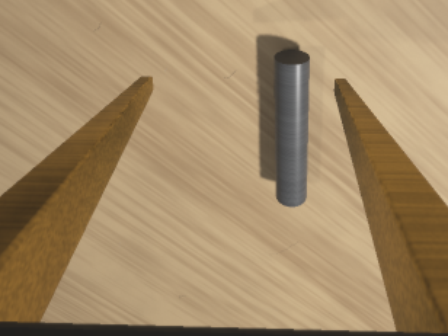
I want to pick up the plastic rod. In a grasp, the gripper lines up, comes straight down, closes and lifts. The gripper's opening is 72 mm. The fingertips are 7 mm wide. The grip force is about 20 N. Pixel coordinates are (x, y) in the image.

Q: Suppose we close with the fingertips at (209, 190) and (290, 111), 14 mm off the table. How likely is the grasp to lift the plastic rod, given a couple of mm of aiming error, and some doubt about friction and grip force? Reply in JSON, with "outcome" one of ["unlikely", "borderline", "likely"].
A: {"outcome": "unlikely"}
